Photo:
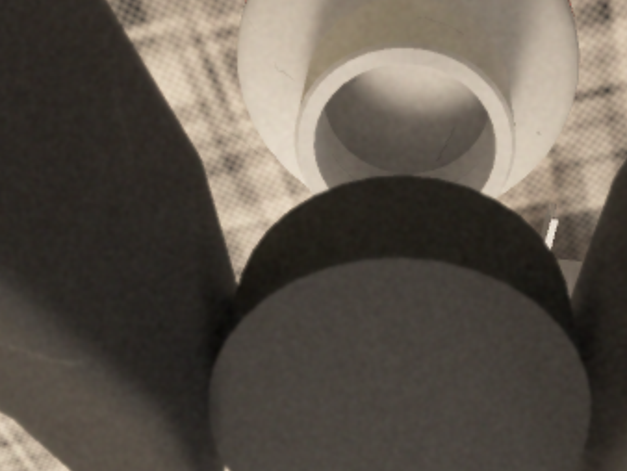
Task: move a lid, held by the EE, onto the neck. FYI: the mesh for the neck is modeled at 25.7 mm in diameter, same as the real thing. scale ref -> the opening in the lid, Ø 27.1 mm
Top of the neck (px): (405, 149)
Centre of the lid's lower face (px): (403, 325)
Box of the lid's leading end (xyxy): [235, 174, 570, 449]
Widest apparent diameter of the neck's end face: 213 px
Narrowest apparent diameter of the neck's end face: 189 px
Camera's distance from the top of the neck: 11.7 cm
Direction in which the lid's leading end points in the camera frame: [-0.01, -0.57, 0.82]
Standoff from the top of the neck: 32.4 mm
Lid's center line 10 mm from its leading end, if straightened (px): (400, 401)
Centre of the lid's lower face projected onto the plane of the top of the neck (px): (410, 149)
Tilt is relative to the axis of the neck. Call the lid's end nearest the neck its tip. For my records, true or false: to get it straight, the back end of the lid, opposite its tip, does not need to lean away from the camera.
False
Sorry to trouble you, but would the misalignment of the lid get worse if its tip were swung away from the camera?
Yes
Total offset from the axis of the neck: 0.6 mm
